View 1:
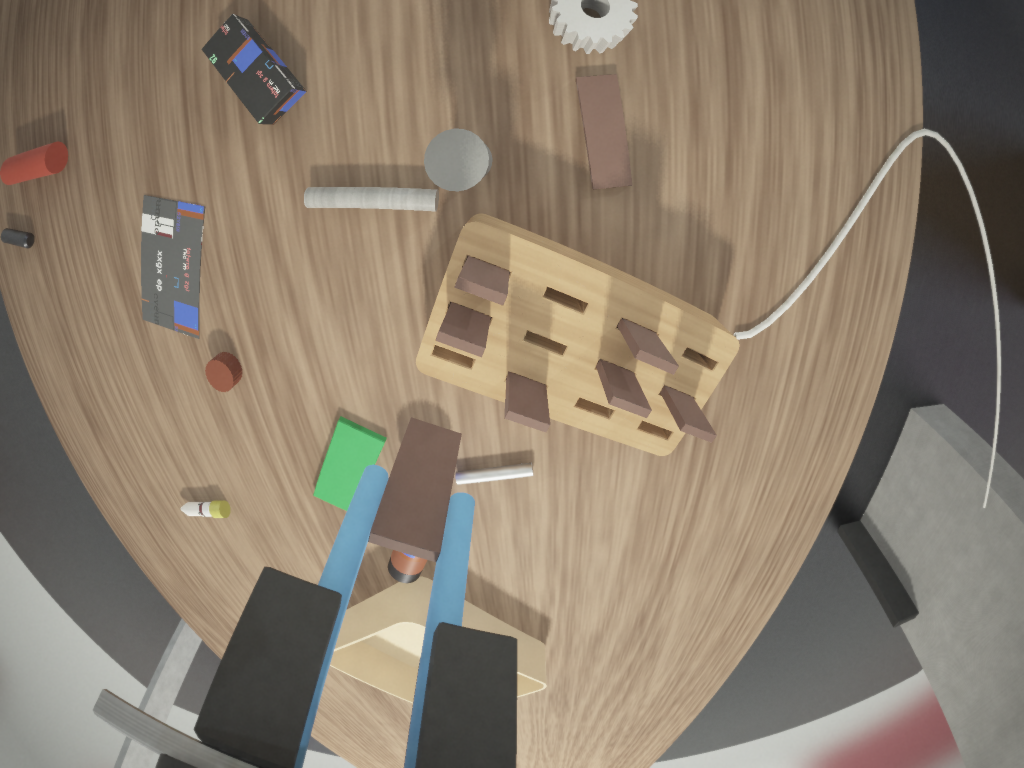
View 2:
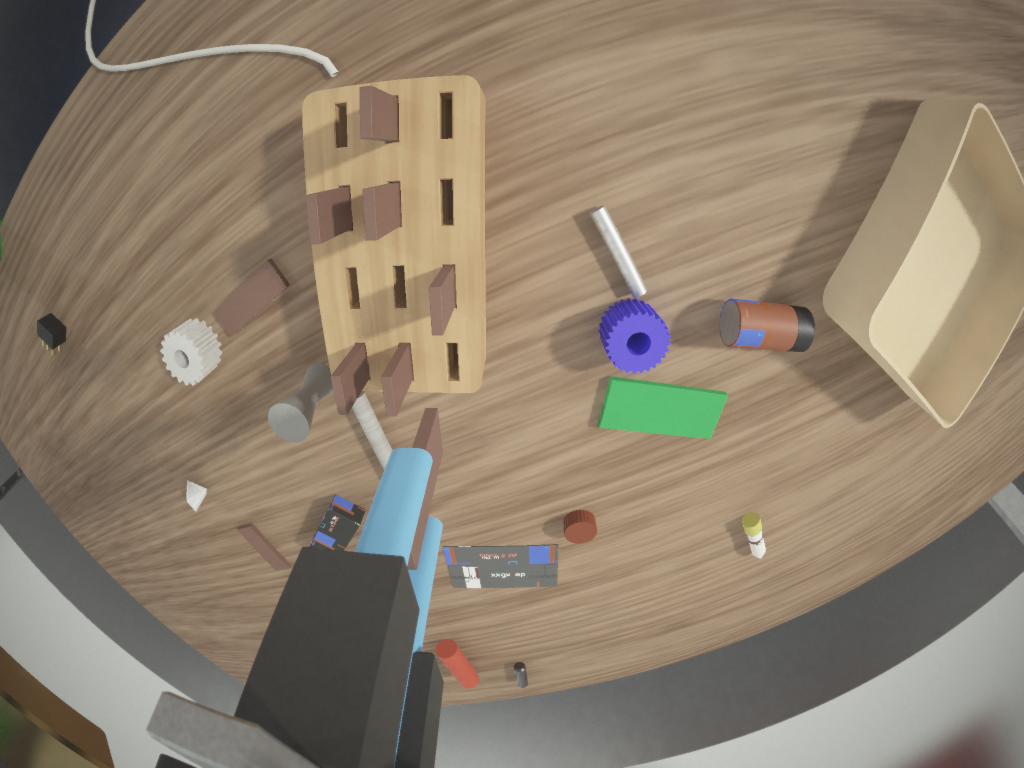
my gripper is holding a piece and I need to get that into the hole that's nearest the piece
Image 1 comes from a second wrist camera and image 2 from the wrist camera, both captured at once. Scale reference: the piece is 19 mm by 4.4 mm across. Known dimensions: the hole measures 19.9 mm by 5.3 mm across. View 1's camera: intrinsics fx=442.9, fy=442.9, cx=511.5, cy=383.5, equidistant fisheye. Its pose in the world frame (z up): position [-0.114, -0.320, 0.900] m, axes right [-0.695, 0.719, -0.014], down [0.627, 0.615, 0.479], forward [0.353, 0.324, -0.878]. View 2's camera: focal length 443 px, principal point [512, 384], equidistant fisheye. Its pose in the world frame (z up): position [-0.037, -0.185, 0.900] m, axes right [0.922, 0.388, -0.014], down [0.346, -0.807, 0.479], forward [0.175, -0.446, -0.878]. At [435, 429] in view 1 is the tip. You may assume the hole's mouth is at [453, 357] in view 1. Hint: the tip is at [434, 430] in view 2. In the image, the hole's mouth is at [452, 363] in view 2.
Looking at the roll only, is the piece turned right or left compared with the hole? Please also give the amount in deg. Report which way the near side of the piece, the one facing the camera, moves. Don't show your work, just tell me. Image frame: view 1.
Left, 1 deg
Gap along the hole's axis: 58 mm

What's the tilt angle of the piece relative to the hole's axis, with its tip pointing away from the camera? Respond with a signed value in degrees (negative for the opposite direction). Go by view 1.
0
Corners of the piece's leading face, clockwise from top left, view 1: [411, 416], [461, 433], [458, 442], [408, 426]
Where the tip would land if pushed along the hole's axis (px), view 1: [455, 360]
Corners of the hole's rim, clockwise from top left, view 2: [445, 343], [457, 343], [458, 381], [448, 381]
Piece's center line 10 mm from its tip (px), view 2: [429, 446]

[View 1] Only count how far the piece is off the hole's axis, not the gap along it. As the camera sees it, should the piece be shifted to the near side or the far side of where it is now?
the near side

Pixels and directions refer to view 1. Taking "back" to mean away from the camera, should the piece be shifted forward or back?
forward
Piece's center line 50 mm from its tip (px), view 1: [407, 534]
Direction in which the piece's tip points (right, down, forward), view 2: [0.01, -0.48, 0.88]
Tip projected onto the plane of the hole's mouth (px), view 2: [454, 360]
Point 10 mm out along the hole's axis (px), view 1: [450, 366]
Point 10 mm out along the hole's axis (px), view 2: [449, 372]

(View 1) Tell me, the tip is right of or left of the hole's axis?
Right

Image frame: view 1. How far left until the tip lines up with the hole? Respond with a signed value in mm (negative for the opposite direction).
1
